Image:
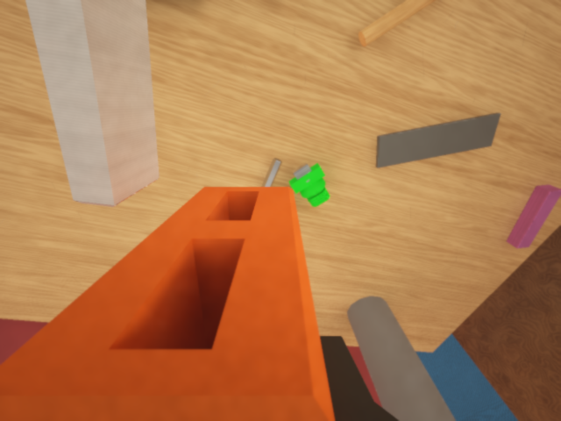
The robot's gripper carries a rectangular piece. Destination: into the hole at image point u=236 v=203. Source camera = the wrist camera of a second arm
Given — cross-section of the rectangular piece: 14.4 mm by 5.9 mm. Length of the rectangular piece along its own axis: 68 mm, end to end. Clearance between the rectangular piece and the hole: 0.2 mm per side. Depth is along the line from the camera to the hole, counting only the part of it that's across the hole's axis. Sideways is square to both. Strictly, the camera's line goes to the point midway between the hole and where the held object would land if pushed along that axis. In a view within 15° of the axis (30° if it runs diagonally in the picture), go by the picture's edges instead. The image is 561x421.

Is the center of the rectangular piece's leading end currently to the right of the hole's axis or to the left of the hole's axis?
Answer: Left
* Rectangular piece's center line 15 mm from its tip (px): (110, 97)
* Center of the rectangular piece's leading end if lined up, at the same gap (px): (236, 194)
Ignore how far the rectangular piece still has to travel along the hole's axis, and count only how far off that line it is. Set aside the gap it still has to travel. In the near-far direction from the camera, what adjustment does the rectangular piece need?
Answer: Move it nearer the camera.
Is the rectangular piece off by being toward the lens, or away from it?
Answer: Away from the lens, 10.2 mm.
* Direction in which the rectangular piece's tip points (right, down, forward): [-0.13, 0.90, 0.41]
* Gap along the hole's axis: 1.6 mm
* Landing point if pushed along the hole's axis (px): (125, 199)
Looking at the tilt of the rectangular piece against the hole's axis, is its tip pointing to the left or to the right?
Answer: Left
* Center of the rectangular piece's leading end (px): (123, 190)
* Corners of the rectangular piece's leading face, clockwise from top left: (81, 203), (131, 178), (154, 181), (113, 207)
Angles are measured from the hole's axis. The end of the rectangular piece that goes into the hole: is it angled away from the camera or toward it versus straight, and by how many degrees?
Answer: Away from the camera, 6°
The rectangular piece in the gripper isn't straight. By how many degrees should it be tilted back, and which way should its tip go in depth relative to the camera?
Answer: 6°, tip toward the camera
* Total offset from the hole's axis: 20.4 mm
